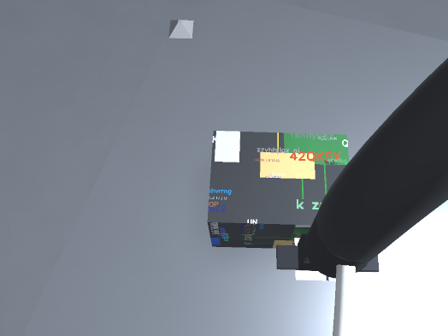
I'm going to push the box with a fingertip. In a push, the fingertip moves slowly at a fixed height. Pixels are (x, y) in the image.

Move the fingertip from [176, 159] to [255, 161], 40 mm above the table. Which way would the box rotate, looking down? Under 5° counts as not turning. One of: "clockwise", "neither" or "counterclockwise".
clockwise
